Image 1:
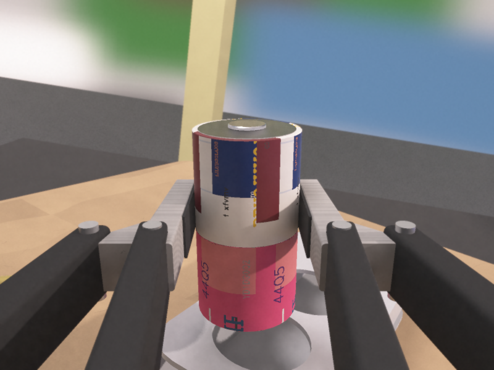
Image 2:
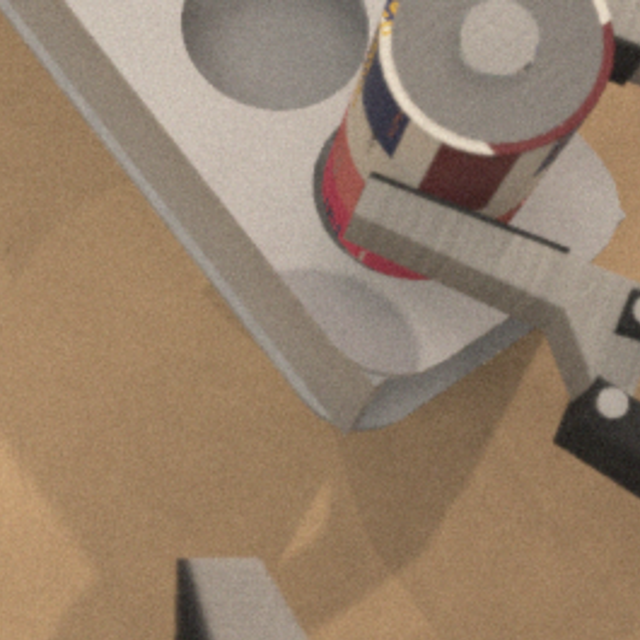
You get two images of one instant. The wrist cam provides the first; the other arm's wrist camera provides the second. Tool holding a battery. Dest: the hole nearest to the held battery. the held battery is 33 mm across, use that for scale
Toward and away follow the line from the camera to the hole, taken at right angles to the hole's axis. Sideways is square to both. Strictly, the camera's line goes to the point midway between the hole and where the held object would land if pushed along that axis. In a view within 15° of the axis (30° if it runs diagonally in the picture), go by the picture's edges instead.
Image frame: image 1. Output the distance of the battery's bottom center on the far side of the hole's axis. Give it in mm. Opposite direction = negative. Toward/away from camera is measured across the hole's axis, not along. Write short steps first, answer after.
Image 1: bottom at (246, 302), hole at (261, 336)
Image 2: bottom at (416, 189), hole at (408, 189)
Let g be the gap along the axis, d the offset away from image 1's camera, and s the offset to the right in image 1
s ≈ -7.1 mm
In image 1 it looks 9.9 mm out along the axis: 0.8 g + 0.6 d + 0.02 s = 9.9
In image 2 it looks 1.2 mm across the axis (right is positive): -1.0 d + 0.04 s = 1.2
Solving: g = 13.7 mm, d = -1.5 mm
Answer: -1.5
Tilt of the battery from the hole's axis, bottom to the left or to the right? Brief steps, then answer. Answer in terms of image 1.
Bottom at (246, 302)
50 mm back along its center line: (246, 162)
If it were straight, that would be at (268, 164)
The difference has a component of 21.9 px to the left
At about 3.24 px/mm, that's 21.9 / 3.24 = 6.8 mm
Its rear end leans asin(6.8 / 50) = 8° that way, so its bottom points to the right
Answer: right
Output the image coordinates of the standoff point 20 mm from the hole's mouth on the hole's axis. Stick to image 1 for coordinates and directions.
(270, 288)
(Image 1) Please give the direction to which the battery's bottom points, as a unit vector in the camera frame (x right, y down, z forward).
[0.00, 0.95, 0.32]
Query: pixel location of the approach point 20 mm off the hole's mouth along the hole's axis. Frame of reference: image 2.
(436, 136)
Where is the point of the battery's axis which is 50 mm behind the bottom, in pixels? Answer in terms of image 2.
(479, 73)
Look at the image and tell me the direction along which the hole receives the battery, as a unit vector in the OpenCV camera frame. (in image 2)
[-0.02, 0.24, 0.97]
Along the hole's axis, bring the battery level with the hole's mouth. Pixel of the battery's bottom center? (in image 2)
(398, 224)
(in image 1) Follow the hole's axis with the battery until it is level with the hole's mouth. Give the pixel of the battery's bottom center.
(241, 335)
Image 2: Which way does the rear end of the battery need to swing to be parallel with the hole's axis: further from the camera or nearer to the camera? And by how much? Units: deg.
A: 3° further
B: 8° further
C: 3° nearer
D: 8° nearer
B
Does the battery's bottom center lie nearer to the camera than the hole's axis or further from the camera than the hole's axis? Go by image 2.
nearer
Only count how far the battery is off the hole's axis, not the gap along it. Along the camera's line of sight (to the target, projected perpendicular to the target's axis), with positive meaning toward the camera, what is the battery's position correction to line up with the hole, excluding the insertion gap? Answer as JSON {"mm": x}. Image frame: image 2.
{"mm": -7.1}
